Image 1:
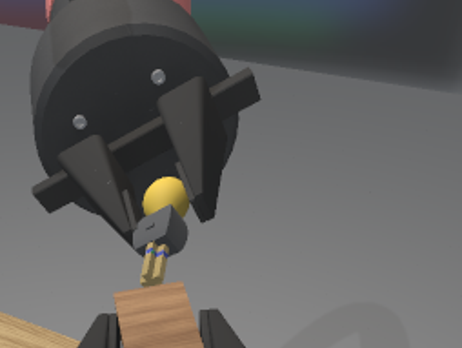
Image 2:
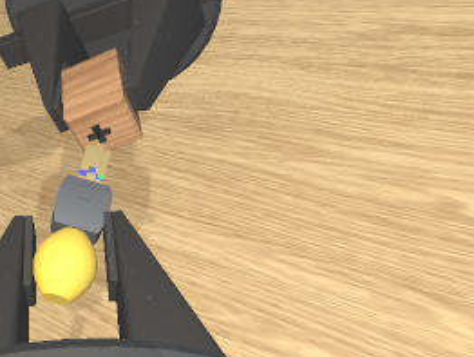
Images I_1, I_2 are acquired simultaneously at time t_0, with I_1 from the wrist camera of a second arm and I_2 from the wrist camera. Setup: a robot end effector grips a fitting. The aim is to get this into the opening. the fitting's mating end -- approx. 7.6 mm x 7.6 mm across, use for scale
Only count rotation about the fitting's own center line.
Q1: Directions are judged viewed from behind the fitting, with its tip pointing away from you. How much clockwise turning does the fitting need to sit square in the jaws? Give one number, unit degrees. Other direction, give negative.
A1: -10
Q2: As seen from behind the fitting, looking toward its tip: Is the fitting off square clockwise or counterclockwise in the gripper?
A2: Clockwise
